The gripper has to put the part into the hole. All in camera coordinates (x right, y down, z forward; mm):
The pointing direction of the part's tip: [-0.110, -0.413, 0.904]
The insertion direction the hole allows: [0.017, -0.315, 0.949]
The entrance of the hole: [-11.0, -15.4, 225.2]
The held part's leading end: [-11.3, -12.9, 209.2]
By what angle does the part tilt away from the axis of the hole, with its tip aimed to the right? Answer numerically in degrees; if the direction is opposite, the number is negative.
-7
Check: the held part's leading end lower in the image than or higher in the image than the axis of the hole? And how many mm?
2.7 mm higher
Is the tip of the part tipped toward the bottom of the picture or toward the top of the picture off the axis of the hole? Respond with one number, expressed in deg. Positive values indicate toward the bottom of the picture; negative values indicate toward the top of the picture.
-6
